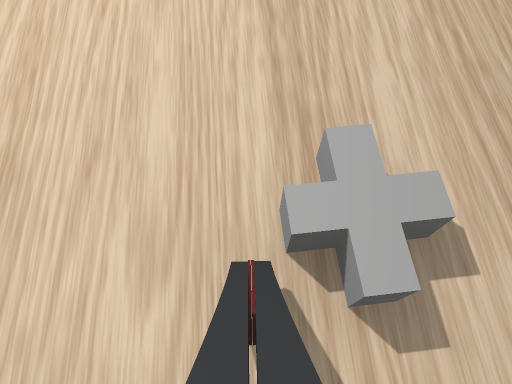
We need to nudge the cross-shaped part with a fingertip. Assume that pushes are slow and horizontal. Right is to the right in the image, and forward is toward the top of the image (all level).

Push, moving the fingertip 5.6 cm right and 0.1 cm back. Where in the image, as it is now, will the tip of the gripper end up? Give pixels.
[385, 277]

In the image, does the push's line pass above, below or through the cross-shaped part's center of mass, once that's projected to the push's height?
Below it

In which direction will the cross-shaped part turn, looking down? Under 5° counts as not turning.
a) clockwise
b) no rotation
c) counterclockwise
c
